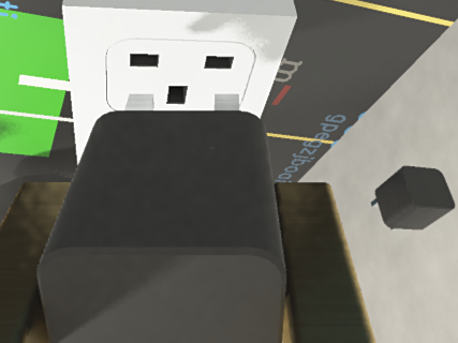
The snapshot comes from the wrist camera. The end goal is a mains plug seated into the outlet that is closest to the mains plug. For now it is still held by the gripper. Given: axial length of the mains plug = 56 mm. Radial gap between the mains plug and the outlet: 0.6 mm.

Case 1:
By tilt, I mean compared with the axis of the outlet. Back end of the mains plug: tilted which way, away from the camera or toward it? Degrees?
Toward the camera, 24°

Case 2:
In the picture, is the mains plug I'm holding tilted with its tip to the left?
No

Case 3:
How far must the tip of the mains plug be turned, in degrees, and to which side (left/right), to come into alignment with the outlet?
5 degrees, left

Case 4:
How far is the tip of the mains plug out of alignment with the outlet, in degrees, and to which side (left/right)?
5 degrees, right

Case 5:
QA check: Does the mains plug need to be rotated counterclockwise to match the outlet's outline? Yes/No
No

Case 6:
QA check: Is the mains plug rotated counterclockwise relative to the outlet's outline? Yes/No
Yes

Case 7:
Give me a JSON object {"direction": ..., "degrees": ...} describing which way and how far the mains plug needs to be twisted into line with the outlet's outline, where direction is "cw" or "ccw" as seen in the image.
{"direction": "cw", "degrees": 8}

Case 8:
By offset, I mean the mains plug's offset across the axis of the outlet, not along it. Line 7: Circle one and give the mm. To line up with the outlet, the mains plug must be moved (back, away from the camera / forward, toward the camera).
Back, away from the camera, 8 mm

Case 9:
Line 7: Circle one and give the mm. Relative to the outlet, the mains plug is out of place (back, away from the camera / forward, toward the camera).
Forward, toward the camera, 8 mm

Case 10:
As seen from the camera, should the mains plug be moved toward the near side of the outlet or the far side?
far

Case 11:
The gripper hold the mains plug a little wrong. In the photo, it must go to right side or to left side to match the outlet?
Left side

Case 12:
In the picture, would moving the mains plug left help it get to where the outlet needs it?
Yes
